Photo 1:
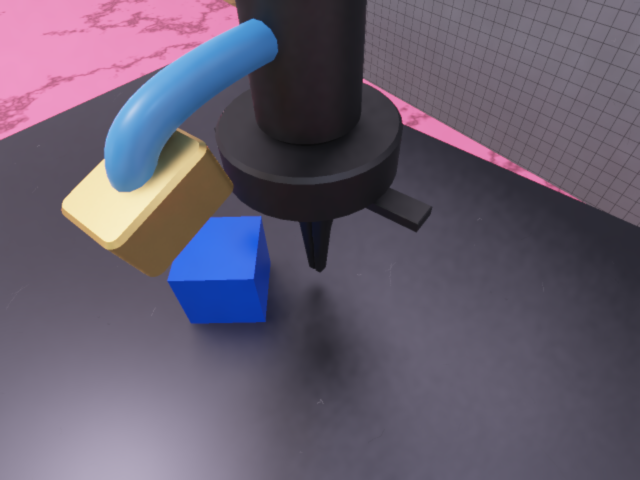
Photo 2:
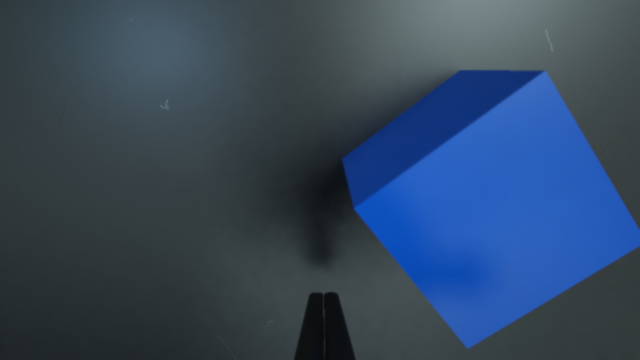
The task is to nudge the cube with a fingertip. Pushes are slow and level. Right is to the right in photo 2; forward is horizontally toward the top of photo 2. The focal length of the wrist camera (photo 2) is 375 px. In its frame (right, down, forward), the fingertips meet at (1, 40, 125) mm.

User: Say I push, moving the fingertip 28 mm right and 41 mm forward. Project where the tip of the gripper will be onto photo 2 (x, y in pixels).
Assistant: (417, 182)

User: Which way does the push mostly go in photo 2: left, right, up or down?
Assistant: up

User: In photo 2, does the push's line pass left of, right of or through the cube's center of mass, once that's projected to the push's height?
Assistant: Left of it

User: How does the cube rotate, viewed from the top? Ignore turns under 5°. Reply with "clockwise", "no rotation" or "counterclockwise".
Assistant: clockwise
